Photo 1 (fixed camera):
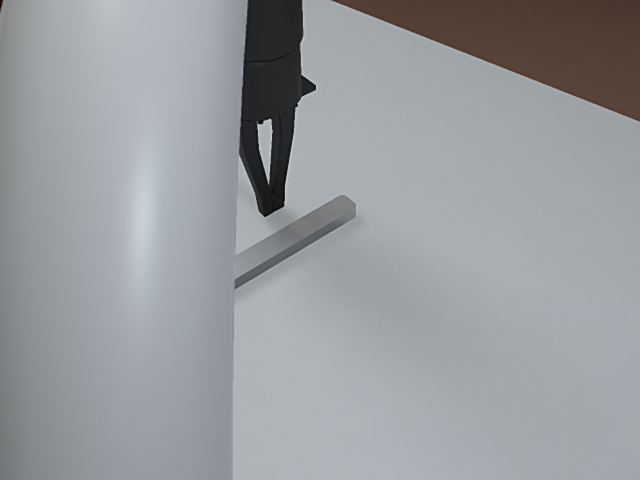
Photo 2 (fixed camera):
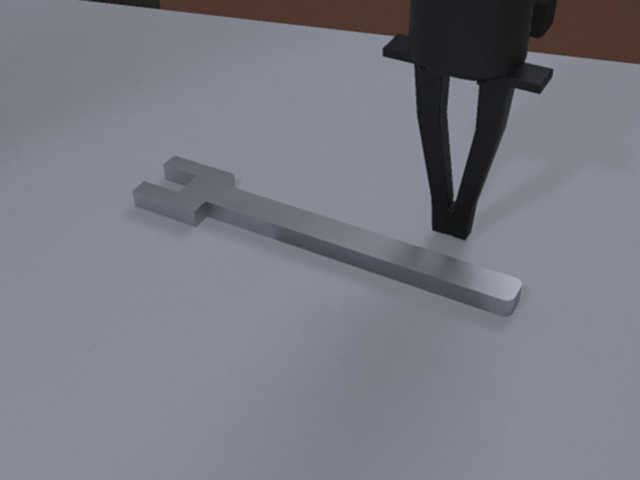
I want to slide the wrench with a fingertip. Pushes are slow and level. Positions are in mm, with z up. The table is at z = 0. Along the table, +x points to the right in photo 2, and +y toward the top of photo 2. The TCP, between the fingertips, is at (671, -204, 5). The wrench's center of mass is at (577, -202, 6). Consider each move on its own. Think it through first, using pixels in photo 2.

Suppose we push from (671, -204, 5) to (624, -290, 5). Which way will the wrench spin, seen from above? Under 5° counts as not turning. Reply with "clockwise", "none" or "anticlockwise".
Center of mass: (304, 229)
Path: (451, 230) to (384, 325)
Looking along the push, its line passes 84 mm left of the center of mass.
Pushing on the left turns it clockwise.
Answer: clockwise

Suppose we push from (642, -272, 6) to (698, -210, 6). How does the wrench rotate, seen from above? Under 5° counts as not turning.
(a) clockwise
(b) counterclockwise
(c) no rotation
Center of mass: (304, 229)
Path: (414, 301) to (494, 234)
Looking along the push, its line passes 95 mm right of the center of mass.
Pushing on the right turns it counterclockwise.
Answer: b

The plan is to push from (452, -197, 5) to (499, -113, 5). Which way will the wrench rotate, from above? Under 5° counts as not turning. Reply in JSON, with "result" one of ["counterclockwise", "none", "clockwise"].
Center of mass: (304, 229)
Path: (113, 229) to (198, 155)
Looking along the push, its line passes 111 mm left of the center of mass.
Pushing on the left turns it clockwise.
Answer: {"result": "clockwise"}
